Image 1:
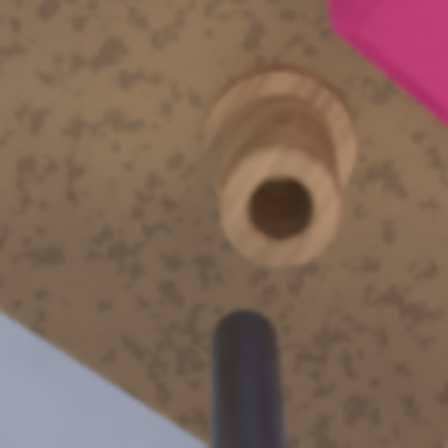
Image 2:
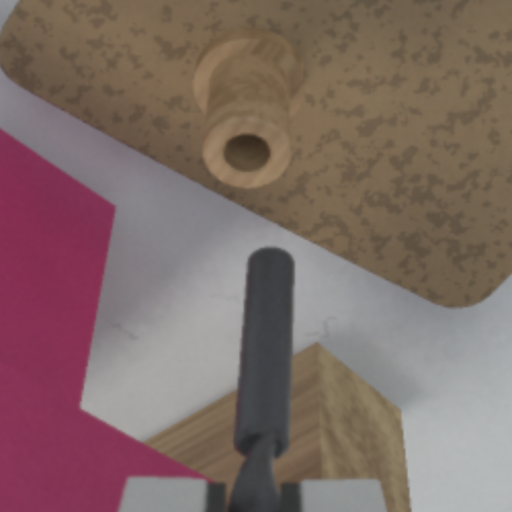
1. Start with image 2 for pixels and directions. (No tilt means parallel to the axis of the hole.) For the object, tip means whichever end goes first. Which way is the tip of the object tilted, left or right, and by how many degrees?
Right, 2 degrees

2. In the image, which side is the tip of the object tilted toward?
Right

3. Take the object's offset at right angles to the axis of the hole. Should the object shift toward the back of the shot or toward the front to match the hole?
Toward the back

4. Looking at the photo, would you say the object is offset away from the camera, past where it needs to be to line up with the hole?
No

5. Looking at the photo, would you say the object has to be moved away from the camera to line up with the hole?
Yes

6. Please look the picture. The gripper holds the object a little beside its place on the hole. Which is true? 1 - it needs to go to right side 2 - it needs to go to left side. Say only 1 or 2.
2
